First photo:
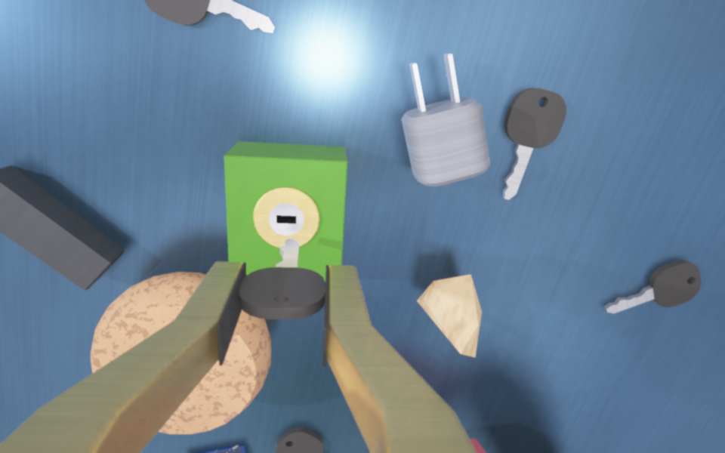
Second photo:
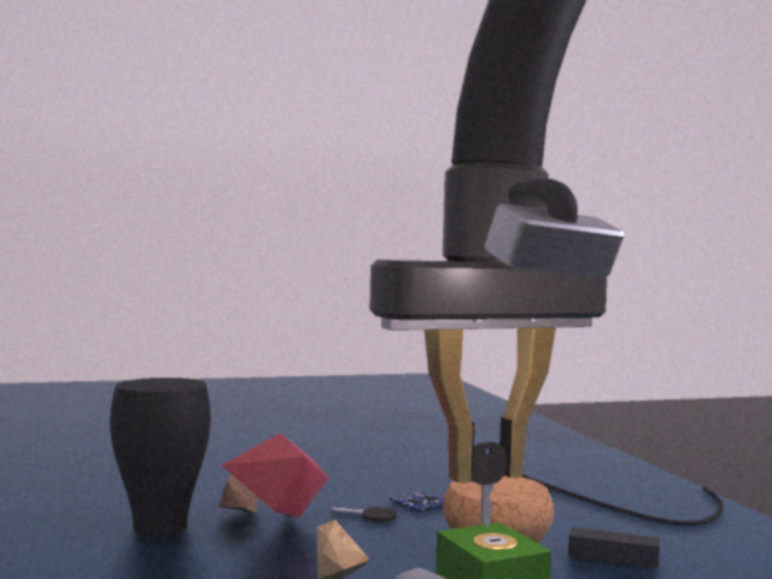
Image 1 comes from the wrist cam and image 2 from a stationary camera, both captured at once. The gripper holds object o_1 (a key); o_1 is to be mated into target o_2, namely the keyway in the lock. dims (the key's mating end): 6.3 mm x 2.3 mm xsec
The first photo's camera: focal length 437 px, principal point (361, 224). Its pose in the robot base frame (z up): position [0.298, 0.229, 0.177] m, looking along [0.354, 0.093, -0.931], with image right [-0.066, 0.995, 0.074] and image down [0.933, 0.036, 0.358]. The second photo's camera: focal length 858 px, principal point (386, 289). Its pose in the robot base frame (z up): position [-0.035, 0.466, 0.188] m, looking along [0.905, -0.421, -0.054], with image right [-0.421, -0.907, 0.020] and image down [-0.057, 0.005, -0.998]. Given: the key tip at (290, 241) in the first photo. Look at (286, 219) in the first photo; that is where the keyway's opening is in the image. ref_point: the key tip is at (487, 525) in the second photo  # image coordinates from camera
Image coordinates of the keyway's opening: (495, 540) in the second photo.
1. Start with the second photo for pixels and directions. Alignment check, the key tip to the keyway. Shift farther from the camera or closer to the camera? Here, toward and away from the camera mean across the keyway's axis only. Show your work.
The second photo: leading end at (487, 525), keyway at (495, 540)
The first photo: leading end at (290, 241), keyway at (286, 219)
Let g be the gap along the axis, d the offset away from the second photo's camera, and s the offset to the right in the second photo
s ≈ -4.6 mm
In the second photo it looks 7.5 mm out along the axis: 0.95 g + 0.33 d = 7.5
In the first photo it looks 7.2 mm out along the axis: 0.36 g + 0.88 d - 0.32 s = 7.2
Solving: g = 6.6 mm, d = 3.8 mm
So: closer
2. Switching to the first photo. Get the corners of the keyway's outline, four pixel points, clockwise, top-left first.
(276, 215), (296, 215), (296, 223), (276, 223)
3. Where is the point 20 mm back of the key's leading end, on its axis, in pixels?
(286, 267)
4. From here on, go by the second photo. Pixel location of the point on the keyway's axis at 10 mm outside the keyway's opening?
(495, 522)
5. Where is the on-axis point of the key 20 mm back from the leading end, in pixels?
(487, 489)
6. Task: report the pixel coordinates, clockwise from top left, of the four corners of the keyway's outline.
(488, 540), (499, 538), (502, 540), (491, 542)
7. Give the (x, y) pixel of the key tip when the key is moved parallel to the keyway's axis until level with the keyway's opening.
(486, 537)
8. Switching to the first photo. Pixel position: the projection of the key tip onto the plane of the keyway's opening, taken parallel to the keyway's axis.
(291, 234)
